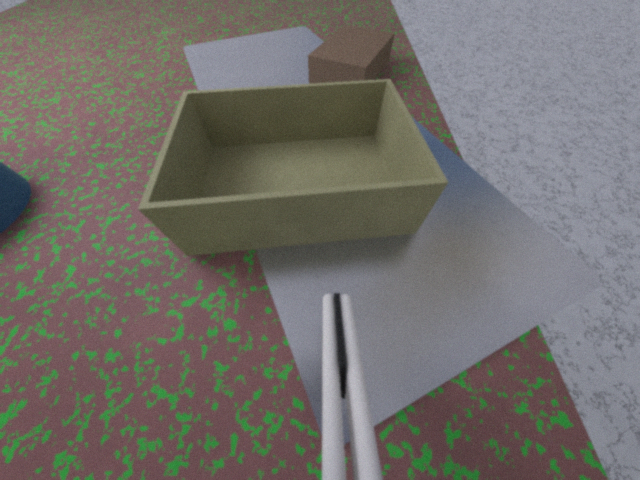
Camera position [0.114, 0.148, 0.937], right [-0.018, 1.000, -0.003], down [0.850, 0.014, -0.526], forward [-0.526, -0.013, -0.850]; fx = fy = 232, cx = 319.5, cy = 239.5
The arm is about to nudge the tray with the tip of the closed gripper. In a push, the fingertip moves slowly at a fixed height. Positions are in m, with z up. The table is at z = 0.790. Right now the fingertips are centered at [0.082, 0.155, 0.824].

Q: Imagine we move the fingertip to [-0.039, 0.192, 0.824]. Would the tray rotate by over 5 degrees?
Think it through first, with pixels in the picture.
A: The push goes from [336, 306] to [382, 146].
In the picture, it goes mostly up.
The center of mass is at [297, 168]. Projected to the push's height, it's at [295, 151].
The push's line passes right of the center of mass.
Pushing up, right of the center of mass, turns it counterclockwise.
Answer: Yes
